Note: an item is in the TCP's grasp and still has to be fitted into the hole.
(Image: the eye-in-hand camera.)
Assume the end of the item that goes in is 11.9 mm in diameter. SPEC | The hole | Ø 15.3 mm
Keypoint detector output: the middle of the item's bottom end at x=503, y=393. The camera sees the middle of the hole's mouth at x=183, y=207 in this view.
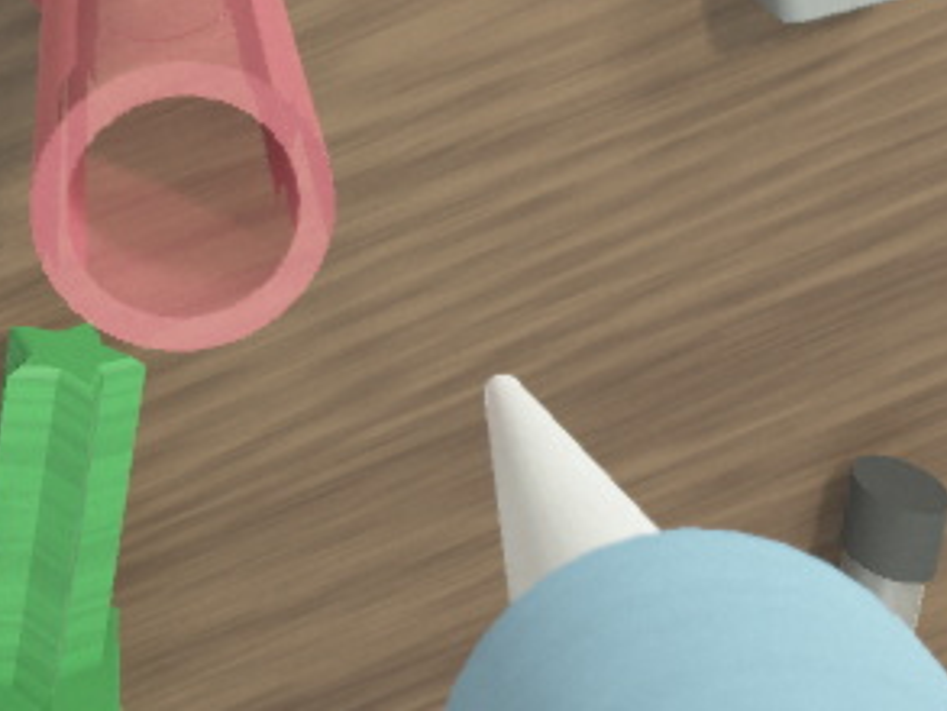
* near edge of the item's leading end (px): x=497, y=374
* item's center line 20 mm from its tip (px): x=556, y=508
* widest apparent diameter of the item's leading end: 40 px
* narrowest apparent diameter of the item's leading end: 37 px
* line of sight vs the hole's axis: 27°
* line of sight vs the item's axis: 18°
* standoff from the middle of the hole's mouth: 5.1 mm
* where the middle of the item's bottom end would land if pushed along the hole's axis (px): x=485, y=348
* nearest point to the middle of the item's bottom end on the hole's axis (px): x=187, y=247
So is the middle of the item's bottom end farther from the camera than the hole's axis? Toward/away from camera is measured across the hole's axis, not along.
yes
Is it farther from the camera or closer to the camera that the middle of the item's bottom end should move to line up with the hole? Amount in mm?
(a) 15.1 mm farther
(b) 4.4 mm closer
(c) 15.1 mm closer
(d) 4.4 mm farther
c
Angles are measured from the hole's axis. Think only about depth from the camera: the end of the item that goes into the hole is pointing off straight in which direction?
Away from the camera
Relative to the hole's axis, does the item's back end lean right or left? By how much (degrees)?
1° left
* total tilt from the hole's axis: 17°
